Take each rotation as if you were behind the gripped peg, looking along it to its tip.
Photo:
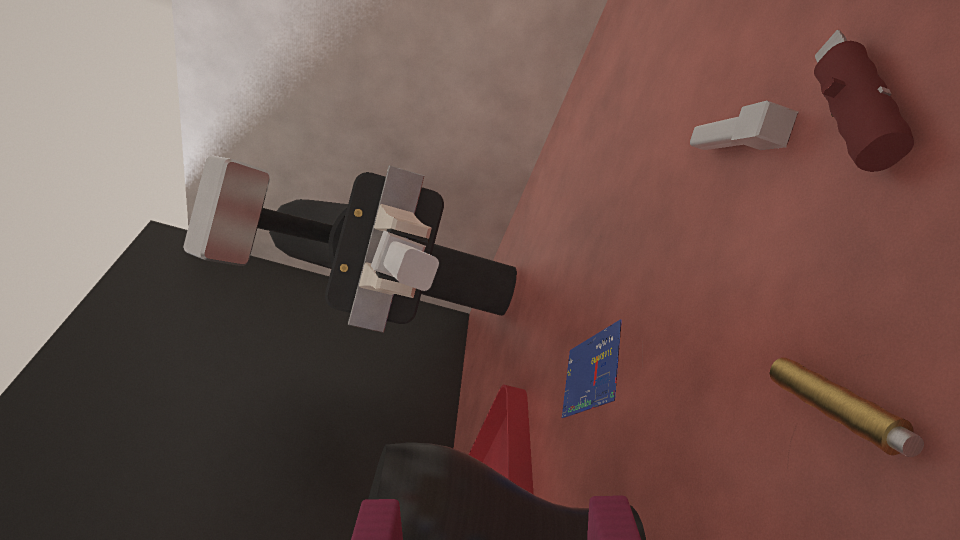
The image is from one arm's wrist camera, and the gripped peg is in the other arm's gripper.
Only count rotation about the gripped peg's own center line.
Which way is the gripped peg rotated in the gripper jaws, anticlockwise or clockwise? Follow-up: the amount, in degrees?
anticlockwise, 5 degrees

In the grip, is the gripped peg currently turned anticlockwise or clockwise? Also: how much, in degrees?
anticlockwise, 5 degrees
